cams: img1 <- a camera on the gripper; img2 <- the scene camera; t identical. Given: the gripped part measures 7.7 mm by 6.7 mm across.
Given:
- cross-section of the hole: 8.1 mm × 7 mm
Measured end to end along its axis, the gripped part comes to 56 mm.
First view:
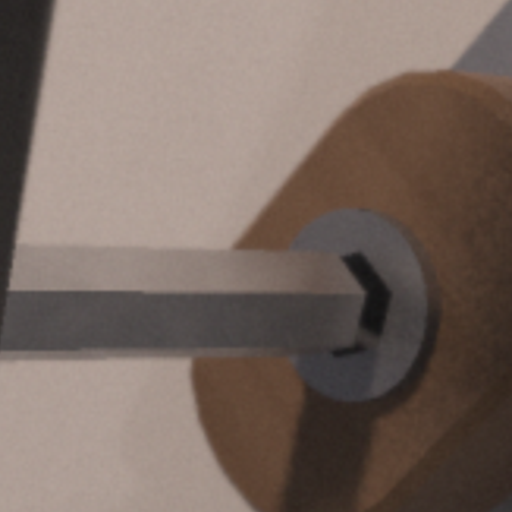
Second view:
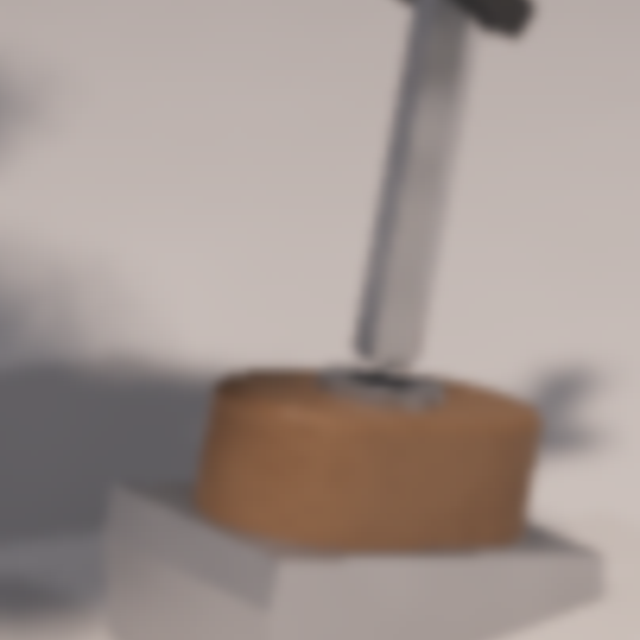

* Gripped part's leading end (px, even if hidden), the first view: (327,304)
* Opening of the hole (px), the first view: (347,304)
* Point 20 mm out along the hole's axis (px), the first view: (147,303)
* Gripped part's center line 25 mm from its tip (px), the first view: (67,303)
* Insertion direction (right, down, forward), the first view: [0.82, 0.05, 0.57]
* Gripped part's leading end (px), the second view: (384,360)
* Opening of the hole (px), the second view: (381,380)
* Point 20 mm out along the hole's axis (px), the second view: (414,194)
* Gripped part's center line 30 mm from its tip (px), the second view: (435,82)
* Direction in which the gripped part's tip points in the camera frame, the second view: [-0.17, 0.98, -0.06]
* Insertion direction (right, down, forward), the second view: [-0.17, 0.98, -0.06]
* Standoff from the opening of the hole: 2 mm
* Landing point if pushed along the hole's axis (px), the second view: (381,380)
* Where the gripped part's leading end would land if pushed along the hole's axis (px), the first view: (347,304)
